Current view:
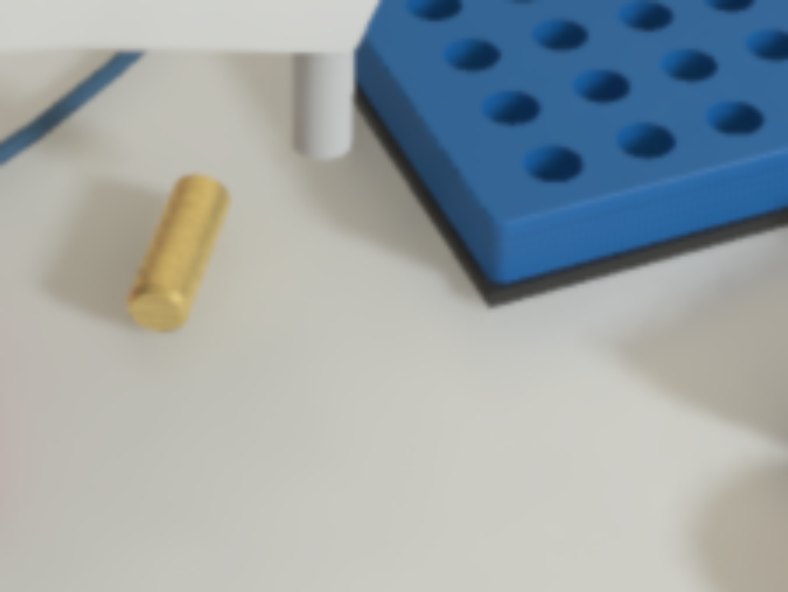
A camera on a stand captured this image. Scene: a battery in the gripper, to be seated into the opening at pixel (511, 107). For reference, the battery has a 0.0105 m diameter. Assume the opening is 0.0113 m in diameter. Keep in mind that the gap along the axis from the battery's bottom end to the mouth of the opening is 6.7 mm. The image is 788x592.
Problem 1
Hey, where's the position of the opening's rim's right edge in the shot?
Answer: (541, 107)
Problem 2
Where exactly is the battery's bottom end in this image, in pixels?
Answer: (321, 145)
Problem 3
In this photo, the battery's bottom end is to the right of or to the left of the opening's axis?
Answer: Left
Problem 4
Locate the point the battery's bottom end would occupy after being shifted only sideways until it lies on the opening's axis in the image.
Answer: (511, 78)
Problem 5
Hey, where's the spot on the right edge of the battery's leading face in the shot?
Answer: (349, 146)
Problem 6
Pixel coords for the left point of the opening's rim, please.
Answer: (481, 107)
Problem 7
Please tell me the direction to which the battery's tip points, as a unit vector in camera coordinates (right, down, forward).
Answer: [-0.12, 0.82, 0.56]
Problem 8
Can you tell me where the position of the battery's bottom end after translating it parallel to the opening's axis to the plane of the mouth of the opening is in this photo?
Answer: (322, 174)
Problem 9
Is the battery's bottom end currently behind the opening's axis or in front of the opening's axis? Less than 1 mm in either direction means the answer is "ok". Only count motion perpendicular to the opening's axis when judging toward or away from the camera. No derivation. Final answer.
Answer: In front
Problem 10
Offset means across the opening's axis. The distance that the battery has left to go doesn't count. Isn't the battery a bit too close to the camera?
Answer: Yes
